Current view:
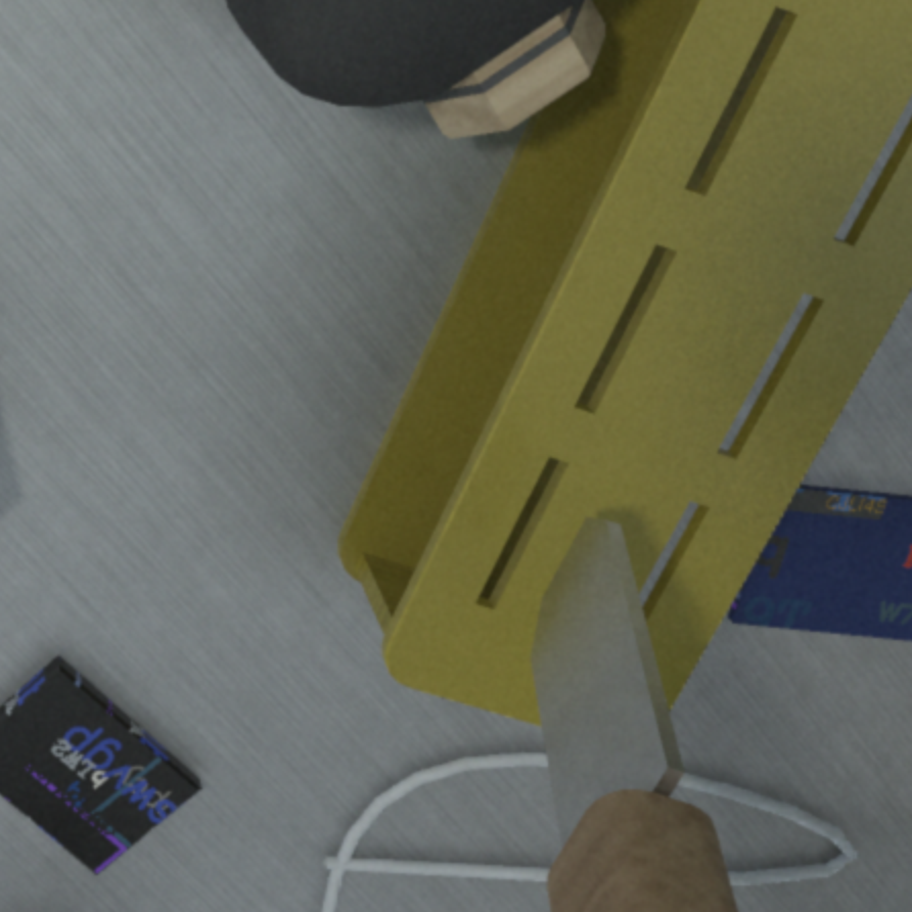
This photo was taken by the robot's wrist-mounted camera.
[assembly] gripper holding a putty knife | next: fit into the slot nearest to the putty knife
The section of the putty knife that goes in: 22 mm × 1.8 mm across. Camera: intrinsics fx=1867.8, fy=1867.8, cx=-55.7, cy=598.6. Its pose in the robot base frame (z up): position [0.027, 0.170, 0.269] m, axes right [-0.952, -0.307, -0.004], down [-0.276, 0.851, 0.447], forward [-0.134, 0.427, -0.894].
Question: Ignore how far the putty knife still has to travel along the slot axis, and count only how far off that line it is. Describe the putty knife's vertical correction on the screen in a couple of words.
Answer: Move it down

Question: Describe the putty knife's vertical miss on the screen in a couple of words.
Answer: Too far up

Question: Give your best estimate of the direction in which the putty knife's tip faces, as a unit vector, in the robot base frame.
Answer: [-0.12, -0.16, -0.98]

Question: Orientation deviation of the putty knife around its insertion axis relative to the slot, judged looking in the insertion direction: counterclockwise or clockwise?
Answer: counterclockwise

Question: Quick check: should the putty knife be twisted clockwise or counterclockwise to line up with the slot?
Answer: clockwise

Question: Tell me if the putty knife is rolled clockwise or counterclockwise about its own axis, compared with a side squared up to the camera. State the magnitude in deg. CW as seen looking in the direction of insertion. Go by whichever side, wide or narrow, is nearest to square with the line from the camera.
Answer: Clockwise, 34°

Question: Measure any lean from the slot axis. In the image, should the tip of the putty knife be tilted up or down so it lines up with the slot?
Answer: down

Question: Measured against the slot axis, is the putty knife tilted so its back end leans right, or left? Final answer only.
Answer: Left

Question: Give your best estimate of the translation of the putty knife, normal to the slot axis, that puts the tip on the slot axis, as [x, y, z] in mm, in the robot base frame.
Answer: [1.7, 2.6, 0.0]

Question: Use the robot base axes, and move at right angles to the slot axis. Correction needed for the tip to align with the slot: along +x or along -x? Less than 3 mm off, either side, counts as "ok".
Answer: ok

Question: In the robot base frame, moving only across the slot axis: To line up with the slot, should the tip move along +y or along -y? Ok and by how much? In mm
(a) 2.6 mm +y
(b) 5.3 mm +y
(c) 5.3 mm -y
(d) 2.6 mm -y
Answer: a
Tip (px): [567, 559]
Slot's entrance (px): [521, 534]
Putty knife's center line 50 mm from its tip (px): [618, 803]
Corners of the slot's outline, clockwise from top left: [549, 456], [569, 463], [494, 609], [474, 603]
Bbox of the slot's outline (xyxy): [474, 456, 569, 609]
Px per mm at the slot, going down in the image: 6.8
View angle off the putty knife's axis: 33°
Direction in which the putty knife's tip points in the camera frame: [0.16, -0.55, 0.82]
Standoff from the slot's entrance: 11.9 mm
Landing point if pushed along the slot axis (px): [541, 521]
